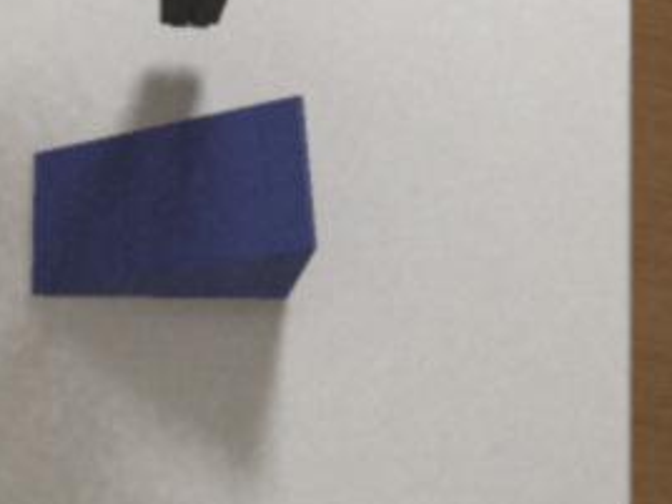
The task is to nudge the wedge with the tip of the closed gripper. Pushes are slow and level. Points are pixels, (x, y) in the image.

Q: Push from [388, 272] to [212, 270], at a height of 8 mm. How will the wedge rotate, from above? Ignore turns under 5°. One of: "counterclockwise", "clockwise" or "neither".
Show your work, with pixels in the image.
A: In the image, it goes mostly left.
The center of mass is at [199, 208]. Projected to the push's height, it's at [196, 216].
The push's line passes below the center of mass.
Pushing left, below the center of mass, turns it clockwise.
Answer: clockwise
